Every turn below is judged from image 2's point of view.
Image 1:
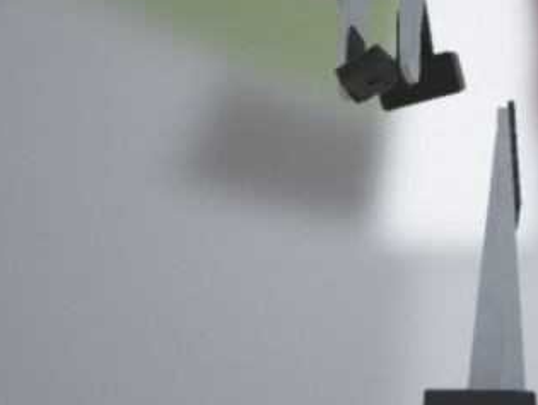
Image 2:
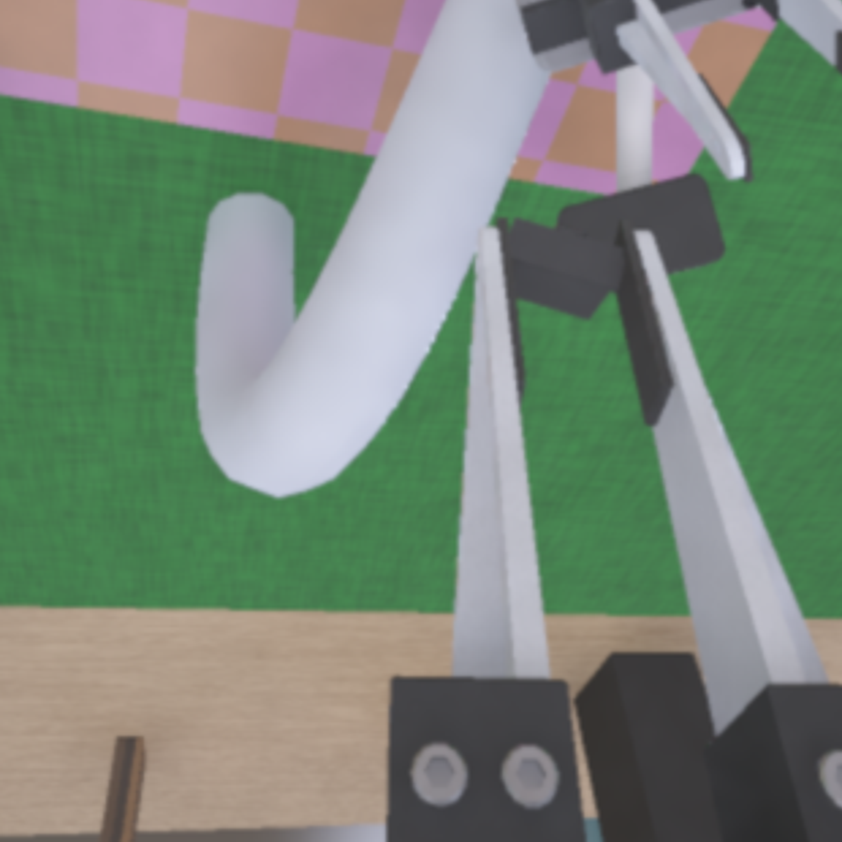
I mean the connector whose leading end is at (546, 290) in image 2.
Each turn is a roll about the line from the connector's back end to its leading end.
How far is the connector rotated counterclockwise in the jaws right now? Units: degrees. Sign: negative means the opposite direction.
-17
